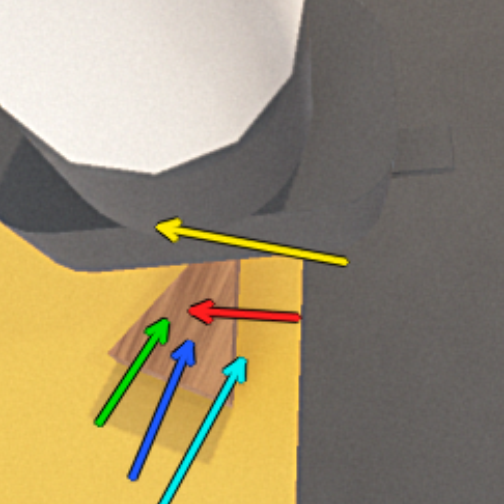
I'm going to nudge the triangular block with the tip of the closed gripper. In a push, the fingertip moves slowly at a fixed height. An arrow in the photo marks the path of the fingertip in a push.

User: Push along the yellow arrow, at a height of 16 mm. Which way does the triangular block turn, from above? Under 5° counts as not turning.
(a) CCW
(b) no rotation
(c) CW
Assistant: a
